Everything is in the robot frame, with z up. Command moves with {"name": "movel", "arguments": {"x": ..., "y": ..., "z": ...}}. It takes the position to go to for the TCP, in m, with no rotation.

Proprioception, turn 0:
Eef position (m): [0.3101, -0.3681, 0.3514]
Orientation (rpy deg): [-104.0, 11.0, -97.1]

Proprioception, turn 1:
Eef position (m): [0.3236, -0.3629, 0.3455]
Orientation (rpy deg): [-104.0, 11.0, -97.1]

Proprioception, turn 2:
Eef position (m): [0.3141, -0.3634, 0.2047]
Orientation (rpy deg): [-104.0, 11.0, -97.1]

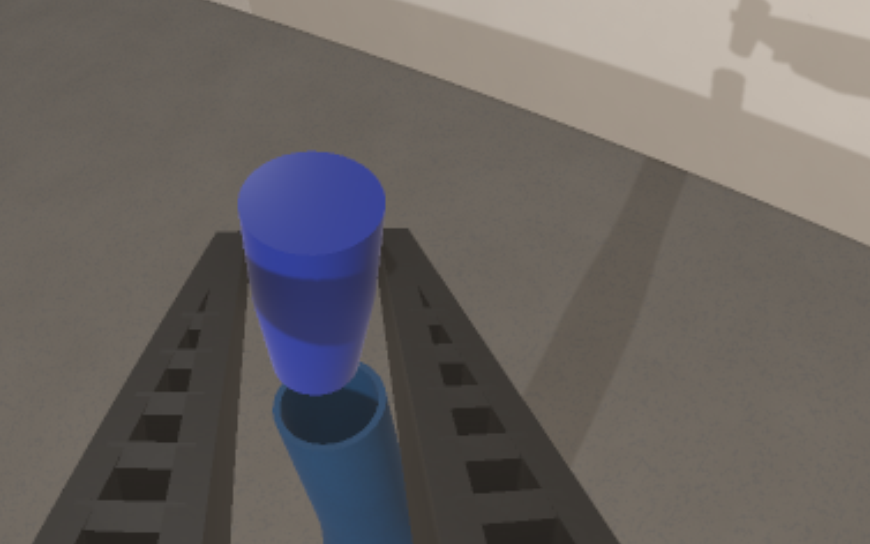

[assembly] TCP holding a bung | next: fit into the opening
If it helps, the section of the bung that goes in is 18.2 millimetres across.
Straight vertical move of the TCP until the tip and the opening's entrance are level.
{"name": "movel", "arguments": {"x": 0.3141, "y": -0.3634, "z": 0.1839}}
